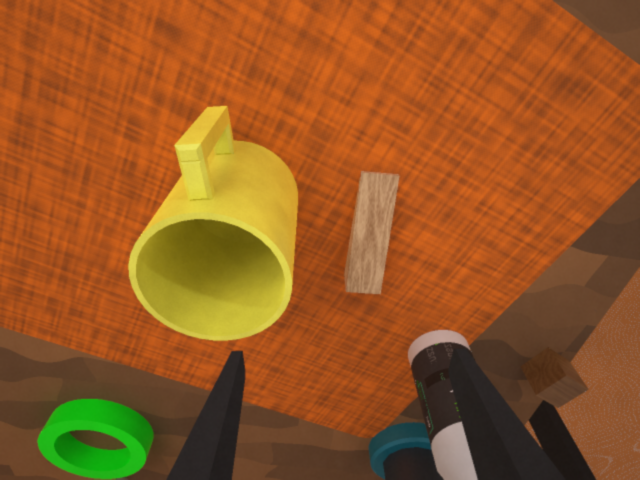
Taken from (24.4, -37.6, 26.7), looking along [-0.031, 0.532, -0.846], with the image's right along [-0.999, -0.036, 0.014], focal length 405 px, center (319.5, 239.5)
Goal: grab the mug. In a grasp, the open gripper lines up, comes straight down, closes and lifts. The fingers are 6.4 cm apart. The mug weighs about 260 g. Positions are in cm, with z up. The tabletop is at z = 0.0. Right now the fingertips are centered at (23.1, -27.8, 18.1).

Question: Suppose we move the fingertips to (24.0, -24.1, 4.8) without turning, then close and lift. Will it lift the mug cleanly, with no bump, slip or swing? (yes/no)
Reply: yes

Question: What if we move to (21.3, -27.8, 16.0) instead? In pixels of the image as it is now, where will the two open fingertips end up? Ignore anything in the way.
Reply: (301, 315) and (481, 313)

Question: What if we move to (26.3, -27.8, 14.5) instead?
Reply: (171, 286) and (340, 285)

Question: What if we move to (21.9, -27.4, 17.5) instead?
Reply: (283, 354) and (477, 352)

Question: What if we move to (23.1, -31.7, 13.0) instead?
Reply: (257, 178) and (433, 177)

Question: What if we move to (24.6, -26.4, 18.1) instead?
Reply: (197, 387) and (393, 385)

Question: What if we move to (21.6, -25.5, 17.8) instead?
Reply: (292, 401) and (477, 398)
